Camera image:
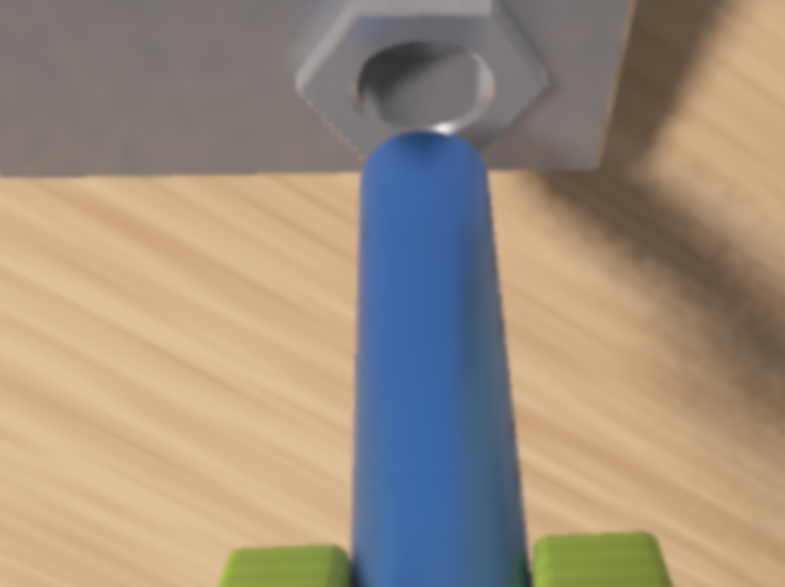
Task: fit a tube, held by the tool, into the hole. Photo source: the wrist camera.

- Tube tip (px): (424, 187)
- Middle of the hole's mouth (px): (421, 91)
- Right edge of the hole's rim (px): (487, 88)
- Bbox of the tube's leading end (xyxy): [359, 130, 489, 240]
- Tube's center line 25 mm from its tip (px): (429, 321)
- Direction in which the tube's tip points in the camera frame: [0.01, -0.67, 0.75]
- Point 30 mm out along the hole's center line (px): (429, 309)

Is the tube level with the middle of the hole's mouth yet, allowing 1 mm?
No
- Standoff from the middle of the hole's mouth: 1.1 cm
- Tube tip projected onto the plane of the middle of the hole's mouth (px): (421, 110)

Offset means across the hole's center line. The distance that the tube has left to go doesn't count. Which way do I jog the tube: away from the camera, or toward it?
toward

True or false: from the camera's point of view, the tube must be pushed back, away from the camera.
False

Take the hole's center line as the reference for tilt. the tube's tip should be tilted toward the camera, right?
yes

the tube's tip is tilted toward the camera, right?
no
